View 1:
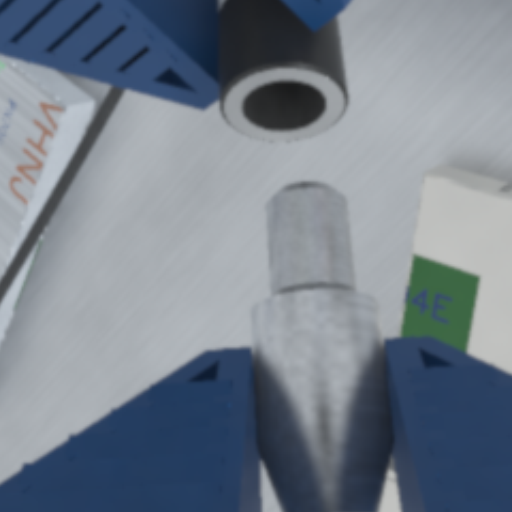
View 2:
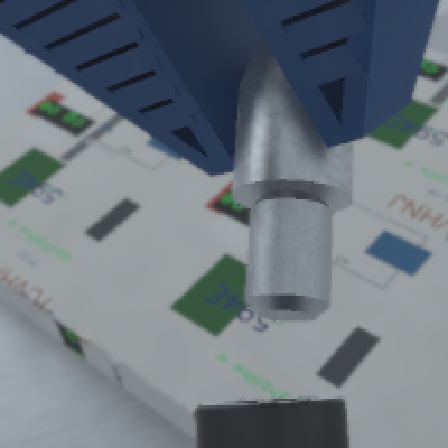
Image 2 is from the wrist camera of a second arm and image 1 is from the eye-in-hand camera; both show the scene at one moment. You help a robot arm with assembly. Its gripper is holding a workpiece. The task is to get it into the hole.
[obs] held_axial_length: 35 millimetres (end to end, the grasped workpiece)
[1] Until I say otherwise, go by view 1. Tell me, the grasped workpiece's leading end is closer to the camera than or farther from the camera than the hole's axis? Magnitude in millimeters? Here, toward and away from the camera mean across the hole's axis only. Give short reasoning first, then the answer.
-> View 1: leading end at (305, 192), hole at (284, 106)
View 2: leading end at (287, 316), hole at (269, 401)
Let g be the gap along the axis, d the offset away from view 1's camera, and s the offset to the right in view 1
s ≈ 1.8 mm
In view 1 it looks 10.6 mm out along the axis: 0.8 g + 0.6 d - 0.01 s = 10.6
In view 2 it looks 9.1 mm out along the axis: 1.0 g + 0.02 d + 0.02 s = 9.1
Solving: g = 8.9 mm, d = 5.8 mm
Final answer: Farther, 5.8 mm

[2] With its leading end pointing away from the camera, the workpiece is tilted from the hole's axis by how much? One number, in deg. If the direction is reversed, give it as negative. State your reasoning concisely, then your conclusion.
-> If it were straight, the workpiece would be seen about 58° from end-on
It's seen about 68° from end-on
Its tail end leans 68 - 58 = 10° farther from the camera, so its leading end points closer to the camera
Final answer: -10

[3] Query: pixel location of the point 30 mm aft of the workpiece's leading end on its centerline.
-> (327, 462)

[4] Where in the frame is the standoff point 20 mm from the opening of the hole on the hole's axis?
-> (294, 252)

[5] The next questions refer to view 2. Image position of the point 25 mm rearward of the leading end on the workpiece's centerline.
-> (295, 114)

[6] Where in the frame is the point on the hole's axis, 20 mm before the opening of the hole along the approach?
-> (258, 214)

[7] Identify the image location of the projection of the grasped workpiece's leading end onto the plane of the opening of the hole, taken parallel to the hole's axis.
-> (292, 398)

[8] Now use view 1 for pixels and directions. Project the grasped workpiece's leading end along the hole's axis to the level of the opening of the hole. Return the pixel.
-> (300, 131)

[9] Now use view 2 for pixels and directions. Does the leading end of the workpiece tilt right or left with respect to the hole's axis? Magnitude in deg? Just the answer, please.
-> Left, 7°

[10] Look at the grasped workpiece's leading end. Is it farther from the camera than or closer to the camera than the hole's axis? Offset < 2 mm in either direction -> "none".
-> Farther
